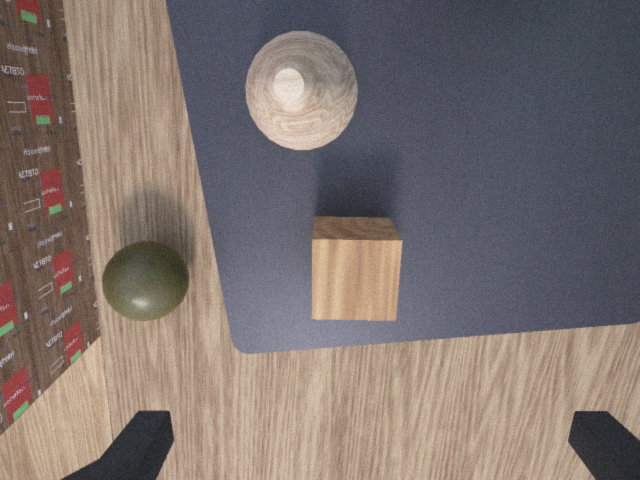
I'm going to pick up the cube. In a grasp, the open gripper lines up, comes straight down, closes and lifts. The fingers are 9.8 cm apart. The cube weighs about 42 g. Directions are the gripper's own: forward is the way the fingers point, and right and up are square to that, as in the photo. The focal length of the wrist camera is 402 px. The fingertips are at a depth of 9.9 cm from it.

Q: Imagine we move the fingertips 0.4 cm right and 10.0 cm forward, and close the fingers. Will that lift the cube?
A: Yes

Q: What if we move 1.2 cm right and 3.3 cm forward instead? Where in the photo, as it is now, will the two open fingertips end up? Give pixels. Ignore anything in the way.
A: (245, 349) and (548, 349)

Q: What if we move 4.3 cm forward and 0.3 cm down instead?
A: (217, 341) and (498, 341)

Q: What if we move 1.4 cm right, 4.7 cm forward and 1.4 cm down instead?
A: (261, 361) and (528, 361)
